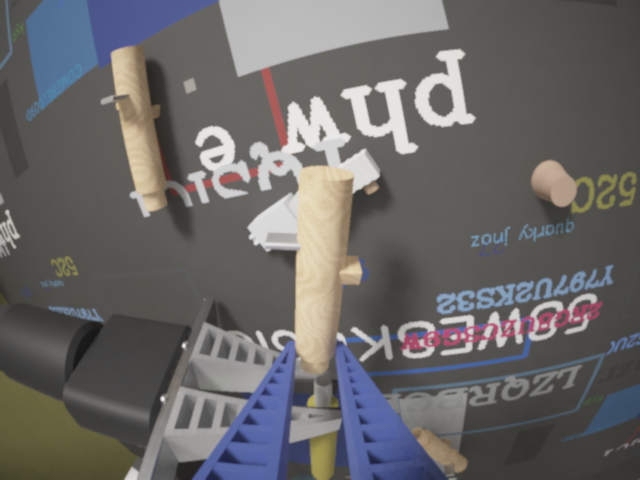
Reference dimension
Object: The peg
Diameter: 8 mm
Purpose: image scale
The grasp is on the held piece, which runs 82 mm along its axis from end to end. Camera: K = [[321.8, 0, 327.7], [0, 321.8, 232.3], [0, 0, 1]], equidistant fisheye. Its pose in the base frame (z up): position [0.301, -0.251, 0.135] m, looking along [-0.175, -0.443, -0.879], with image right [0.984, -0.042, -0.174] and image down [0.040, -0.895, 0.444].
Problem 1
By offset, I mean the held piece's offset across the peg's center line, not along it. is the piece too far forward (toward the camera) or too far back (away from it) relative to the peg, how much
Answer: too far back, 1 mm

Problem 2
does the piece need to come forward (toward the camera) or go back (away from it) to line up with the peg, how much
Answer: forward, 1 mm

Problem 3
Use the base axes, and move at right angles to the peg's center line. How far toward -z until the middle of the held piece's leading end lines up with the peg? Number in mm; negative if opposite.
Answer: -1

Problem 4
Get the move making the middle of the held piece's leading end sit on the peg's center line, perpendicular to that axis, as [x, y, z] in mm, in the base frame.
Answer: [3.9, -0.2, 0.6]

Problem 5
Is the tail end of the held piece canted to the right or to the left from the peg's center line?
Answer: Right

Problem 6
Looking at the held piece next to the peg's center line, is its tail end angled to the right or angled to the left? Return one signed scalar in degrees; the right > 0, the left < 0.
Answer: 3

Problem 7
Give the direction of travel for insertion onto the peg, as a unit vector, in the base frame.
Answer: [-0.05, -1.00, 0.02]

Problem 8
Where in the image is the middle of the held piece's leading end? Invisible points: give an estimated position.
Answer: (314, 364)

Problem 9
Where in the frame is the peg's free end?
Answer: (323, 380)

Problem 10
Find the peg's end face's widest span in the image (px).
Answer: 15 px

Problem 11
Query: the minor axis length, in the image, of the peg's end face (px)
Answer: 11 px

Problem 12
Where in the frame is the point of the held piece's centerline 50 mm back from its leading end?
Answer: (320, 264)

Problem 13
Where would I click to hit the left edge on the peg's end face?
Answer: (315, 380)

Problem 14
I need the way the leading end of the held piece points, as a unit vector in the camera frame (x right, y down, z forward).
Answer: [-0.07, 0.90, 0.43]

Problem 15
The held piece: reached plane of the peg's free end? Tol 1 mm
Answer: No

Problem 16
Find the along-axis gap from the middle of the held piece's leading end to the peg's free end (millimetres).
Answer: 10 mm

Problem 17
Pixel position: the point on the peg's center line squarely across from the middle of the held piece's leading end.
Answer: (323, 366)

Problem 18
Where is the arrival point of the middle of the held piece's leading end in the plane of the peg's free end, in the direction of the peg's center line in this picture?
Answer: (314, 378)
